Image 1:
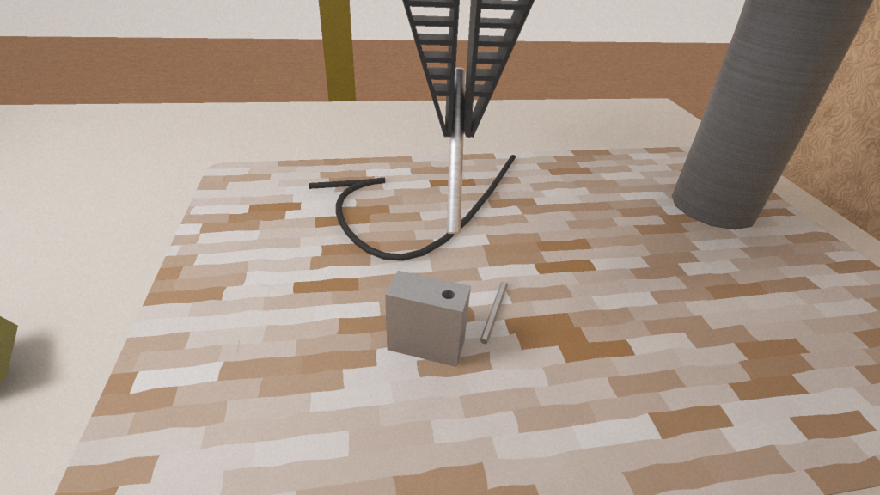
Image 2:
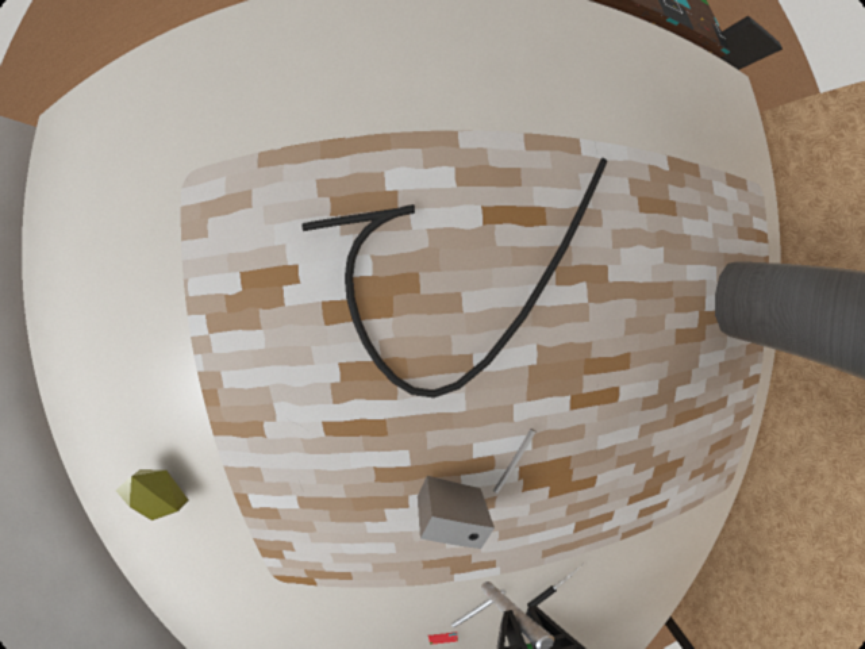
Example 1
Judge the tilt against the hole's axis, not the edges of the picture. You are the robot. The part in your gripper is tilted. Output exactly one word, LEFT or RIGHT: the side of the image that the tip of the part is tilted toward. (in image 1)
RIGHT
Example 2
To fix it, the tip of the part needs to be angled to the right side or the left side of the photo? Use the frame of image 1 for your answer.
It needs to be angled to the left side.
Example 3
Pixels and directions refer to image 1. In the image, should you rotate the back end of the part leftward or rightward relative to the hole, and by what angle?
Rightward, 2.6°
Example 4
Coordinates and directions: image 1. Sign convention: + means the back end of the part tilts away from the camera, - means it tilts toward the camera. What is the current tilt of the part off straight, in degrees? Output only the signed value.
+34.9
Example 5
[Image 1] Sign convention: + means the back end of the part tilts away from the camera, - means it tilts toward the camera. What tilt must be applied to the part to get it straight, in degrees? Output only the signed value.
-34.9
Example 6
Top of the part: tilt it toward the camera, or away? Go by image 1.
Toward
